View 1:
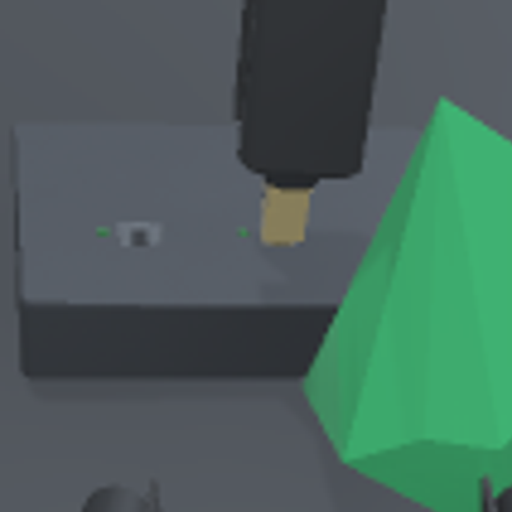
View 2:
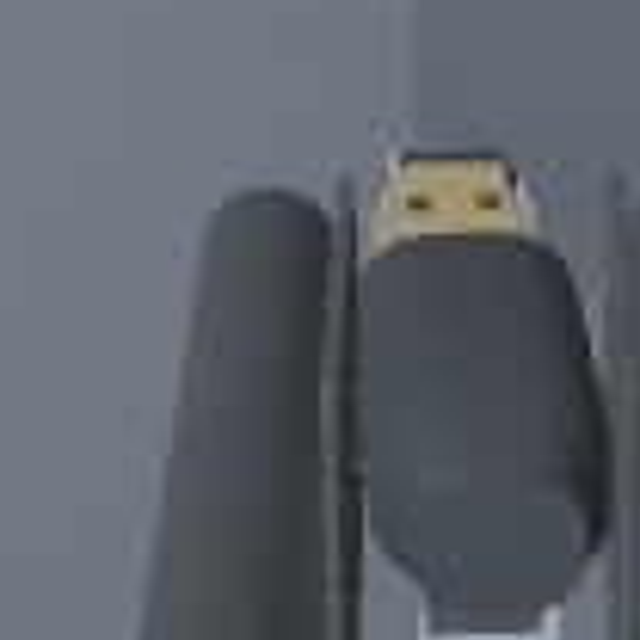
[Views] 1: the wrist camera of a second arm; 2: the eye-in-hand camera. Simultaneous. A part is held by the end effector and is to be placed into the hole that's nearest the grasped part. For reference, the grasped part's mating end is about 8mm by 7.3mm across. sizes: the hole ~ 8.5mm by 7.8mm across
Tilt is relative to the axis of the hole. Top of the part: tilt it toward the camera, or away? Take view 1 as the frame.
Away

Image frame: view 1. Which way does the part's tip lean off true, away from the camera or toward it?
Away
